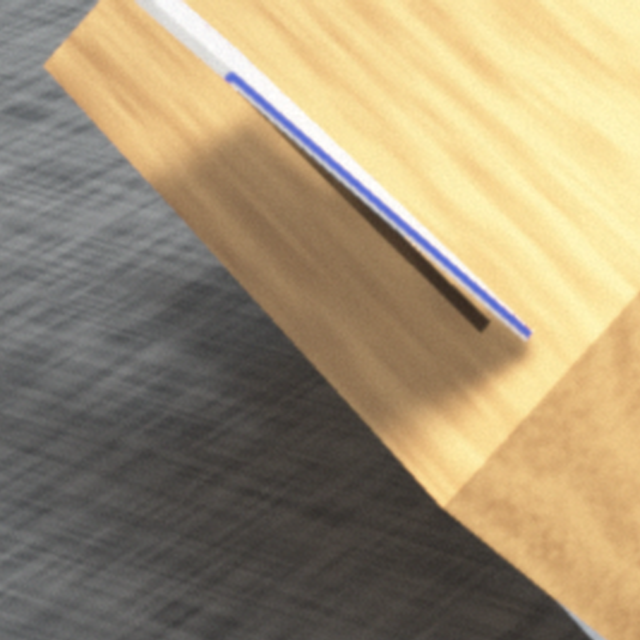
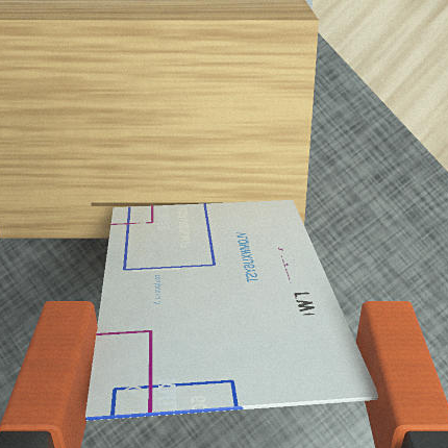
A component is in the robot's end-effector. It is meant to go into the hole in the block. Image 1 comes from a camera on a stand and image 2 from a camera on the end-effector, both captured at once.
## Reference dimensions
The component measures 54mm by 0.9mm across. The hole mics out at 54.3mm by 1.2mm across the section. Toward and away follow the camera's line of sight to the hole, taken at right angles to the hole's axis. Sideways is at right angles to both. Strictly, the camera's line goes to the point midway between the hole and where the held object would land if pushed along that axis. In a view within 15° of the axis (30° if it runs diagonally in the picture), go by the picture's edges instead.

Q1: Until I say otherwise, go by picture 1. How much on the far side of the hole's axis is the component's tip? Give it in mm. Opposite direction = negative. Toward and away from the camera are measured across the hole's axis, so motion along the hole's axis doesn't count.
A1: -7.8

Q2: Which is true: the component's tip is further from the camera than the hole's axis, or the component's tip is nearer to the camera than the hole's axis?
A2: nearer

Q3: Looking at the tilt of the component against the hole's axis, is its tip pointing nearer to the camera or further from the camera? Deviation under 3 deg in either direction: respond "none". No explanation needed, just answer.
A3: further
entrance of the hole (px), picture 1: (354, 197)
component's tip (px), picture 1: (373, 186)
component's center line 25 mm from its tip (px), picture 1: (174, 13)
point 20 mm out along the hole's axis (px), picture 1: (190, 56)
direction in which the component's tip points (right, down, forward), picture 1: [0.60, 0.46, 0.65]
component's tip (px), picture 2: (204, 204)
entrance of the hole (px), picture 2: (179, 204)
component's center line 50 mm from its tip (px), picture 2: (218, 298)
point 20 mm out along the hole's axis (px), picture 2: (174, 235)
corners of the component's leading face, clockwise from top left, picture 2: (118, 207), (288, 199), (288, 202), (118, 209)
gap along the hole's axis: 4.1 mm
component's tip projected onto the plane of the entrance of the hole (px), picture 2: (204, 198)
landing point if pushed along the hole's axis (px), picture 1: (405, 215)

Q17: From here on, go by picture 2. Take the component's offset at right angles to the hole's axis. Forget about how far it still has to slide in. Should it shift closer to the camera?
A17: No

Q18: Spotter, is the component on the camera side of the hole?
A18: Yes

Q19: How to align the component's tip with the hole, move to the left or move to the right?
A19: left
